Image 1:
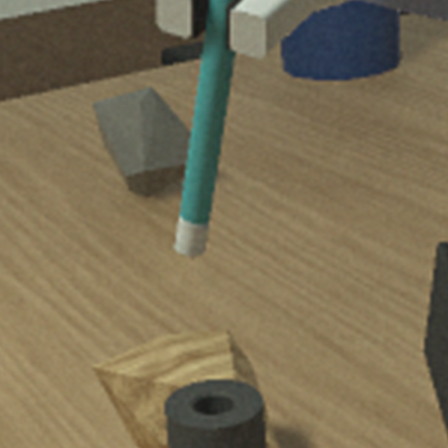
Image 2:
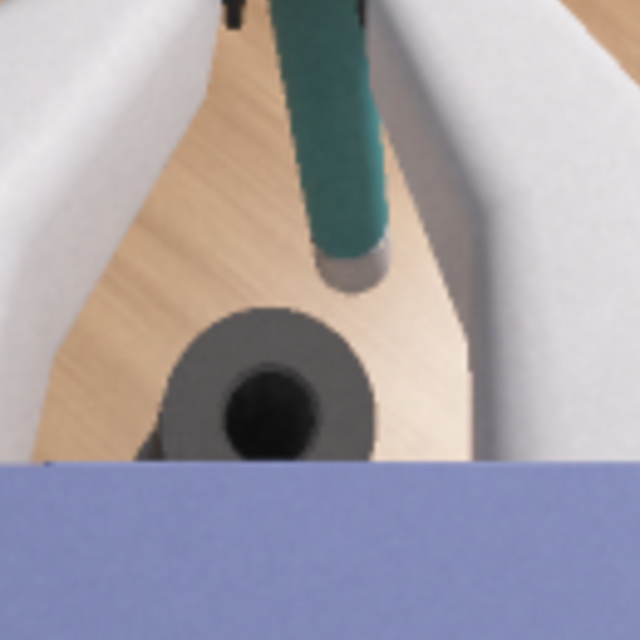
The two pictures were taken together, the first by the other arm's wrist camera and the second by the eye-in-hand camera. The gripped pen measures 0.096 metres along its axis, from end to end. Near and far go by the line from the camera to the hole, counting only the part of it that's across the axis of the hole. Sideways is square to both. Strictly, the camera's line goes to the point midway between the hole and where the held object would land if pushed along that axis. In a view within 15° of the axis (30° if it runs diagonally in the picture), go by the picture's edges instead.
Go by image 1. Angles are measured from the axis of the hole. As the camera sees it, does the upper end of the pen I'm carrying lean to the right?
Yes
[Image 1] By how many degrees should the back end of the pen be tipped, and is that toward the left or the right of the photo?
12.0°, toward the left.
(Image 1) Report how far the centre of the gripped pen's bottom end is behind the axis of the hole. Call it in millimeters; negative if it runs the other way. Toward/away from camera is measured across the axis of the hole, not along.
-0.3
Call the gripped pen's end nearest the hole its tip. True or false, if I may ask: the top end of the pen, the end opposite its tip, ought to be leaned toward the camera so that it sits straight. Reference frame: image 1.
False
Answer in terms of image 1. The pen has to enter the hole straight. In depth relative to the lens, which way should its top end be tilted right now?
Away from the lens
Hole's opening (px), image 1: (213, 402)
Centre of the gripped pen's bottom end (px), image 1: (189, 252)
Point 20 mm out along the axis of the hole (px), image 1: (207, 331)
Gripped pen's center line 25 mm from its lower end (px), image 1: (203, 157)
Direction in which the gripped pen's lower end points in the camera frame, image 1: [-0.11, 0.89, 0.44]
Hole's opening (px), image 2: (270, 417)
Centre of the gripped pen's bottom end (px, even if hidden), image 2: (353, 259)
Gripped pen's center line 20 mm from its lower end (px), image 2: (341, 167)
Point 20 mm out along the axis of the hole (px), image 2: (296, 354)
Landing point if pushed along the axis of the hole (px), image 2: (289, 404)
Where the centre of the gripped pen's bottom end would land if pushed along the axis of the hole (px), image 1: (203, 404)
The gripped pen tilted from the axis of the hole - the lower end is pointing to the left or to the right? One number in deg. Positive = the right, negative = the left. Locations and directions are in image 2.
12.0
